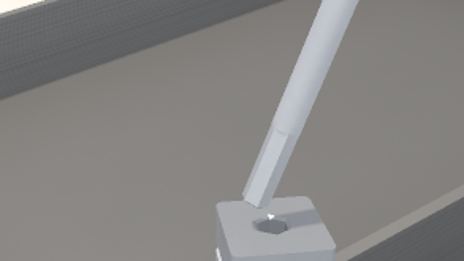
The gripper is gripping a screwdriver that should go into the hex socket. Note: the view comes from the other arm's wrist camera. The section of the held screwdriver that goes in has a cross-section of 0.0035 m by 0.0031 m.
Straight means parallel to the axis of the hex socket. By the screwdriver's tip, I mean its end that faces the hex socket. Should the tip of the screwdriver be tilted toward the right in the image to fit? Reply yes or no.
yes

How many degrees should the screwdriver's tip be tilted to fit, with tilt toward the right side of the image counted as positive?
19.8°

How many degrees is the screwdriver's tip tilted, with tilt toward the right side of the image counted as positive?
-19.8°

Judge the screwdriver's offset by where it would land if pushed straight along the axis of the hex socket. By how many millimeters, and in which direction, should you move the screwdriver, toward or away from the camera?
1.0 mm away from the camera

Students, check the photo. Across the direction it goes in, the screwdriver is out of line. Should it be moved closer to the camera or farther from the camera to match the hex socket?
Farther

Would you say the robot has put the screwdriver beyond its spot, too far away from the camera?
No

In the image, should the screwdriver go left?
No

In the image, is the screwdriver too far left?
Yes

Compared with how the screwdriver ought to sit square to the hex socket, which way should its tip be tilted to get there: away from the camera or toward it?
Away from the camera

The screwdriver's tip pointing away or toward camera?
toward

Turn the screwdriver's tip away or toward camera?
away
